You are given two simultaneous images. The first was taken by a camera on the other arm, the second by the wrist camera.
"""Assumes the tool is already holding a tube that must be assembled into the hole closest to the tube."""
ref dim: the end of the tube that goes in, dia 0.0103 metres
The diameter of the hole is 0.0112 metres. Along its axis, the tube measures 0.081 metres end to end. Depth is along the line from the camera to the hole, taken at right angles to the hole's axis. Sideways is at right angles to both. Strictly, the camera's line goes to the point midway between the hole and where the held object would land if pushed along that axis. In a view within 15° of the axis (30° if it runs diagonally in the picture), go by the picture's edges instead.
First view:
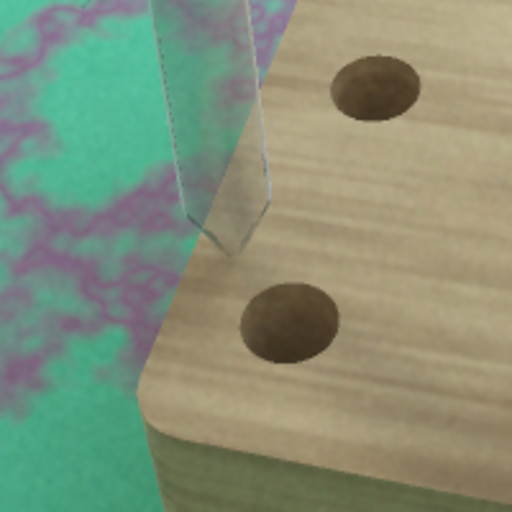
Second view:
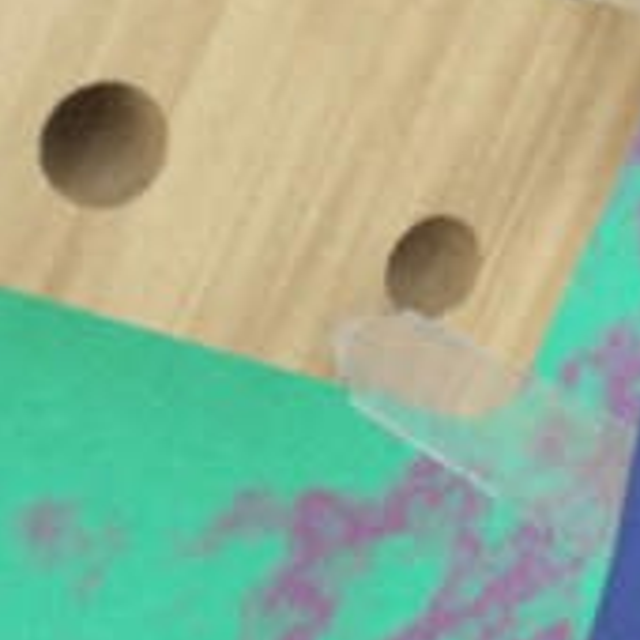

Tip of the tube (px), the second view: (340, 333)
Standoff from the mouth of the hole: 1.3 mm
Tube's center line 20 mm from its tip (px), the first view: (217, 131)

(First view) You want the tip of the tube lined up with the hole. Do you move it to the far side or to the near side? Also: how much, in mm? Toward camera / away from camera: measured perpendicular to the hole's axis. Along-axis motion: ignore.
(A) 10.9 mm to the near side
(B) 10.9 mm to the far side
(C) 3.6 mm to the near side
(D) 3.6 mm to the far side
A

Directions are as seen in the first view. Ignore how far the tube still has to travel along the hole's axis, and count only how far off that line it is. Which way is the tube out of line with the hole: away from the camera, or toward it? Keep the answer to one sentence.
It is out of line away from the camera.

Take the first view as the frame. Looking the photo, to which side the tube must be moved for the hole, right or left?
Right

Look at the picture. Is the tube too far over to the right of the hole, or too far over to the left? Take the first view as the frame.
left
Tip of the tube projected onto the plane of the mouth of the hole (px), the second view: (334, 329)
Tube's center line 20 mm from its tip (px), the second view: (455, 400)
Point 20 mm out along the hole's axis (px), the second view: (547, 333)
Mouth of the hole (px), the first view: (289, 322)

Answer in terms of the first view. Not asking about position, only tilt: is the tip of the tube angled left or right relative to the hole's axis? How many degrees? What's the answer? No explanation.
2 degrees left

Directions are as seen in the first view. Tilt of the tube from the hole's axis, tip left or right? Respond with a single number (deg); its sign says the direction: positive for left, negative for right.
2
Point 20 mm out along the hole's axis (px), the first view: (269, 202)
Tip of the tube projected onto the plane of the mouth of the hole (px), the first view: (235, 255)
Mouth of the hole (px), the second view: (433, 268)

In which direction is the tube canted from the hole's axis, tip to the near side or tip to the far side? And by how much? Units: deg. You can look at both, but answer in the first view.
2 degrees to the far side

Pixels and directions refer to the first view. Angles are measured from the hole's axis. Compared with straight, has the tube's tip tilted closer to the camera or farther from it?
Farther from the camera.
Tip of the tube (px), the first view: (233, 248)

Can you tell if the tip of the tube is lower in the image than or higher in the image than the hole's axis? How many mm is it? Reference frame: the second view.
10.2 mm lower

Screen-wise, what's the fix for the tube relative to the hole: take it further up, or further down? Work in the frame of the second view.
Take it further up on the screen.
